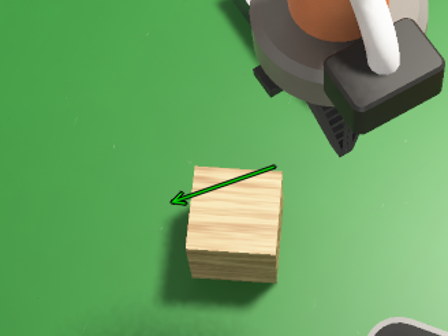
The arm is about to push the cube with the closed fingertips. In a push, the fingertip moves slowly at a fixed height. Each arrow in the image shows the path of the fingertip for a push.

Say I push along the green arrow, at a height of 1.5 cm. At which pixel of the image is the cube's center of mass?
[236, 225]

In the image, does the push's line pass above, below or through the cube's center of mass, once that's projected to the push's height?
Above it

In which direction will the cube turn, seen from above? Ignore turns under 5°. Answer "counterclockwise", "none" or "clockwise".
counterclockwise
